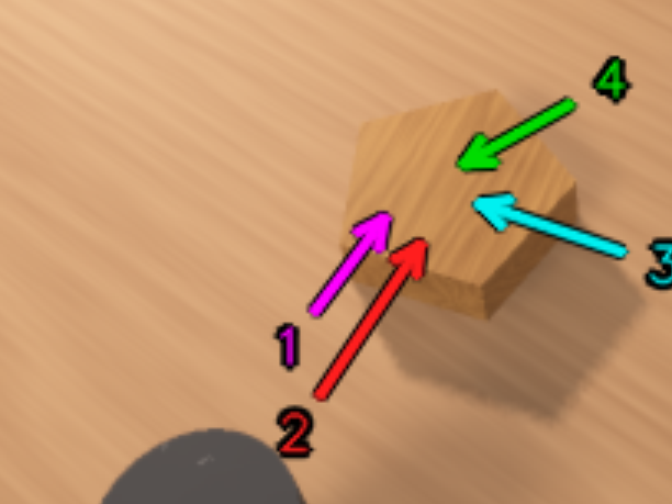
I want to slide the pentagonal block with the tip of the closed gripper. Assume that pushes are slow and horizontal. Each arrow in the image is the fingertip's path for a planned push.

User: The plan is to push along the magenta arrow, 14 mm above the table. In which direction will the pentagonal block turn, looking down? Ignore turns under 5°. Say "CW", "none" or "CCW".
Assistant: CW
